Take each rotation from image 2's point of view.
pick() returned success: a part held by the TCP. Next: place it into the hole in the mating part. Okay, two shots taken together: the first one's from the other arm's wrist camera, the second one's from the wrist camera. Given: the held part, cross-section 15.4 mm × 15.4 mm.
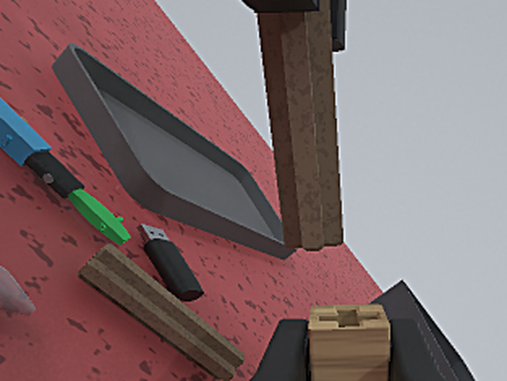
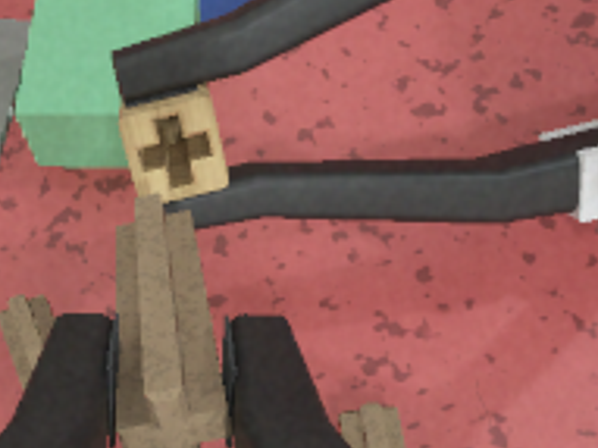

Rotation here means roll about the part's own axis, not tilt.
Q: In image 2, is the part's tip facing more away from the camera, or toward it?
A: away
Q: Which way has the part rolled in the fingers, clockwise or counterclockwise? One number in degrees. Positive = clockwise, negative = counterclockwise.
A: -12
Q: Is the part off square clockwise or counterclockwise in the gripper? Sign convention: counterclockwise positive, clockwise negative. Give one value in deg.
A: +12
